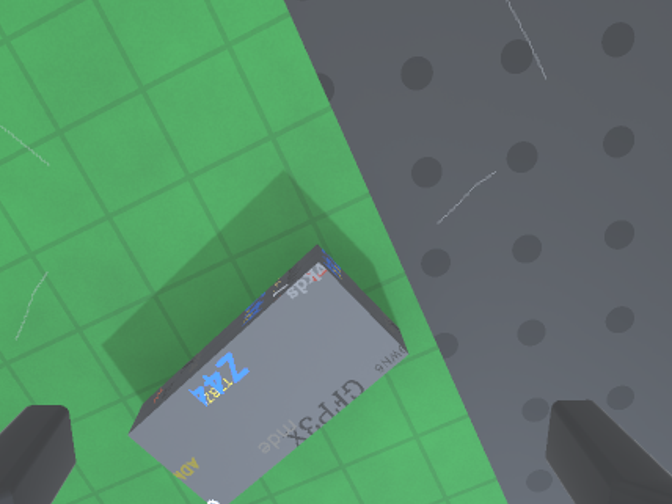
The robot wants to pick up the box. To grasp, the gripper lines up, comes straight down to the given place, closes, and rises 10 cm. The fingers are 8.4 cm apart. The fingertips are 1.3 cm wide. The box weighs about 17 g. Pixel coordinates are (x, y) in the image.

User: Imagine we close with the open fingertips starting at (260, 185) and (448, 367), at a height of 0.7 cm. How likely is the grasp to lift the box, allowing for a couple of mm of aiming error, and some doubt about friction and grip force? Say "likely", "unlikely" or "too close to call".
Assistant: too close to call
